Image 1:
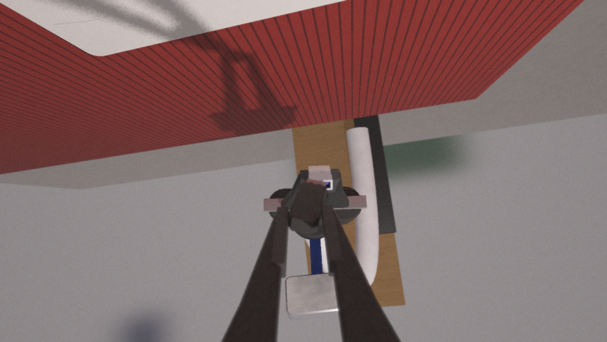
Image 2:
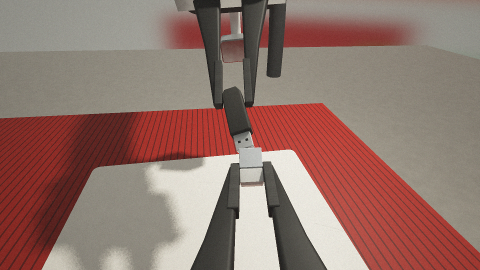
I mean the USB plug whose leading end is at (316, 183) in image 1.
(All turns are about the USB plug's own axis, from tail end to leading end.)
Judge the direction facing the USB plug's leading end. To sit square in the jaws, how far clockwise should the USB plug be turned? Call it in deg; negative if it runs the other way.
11
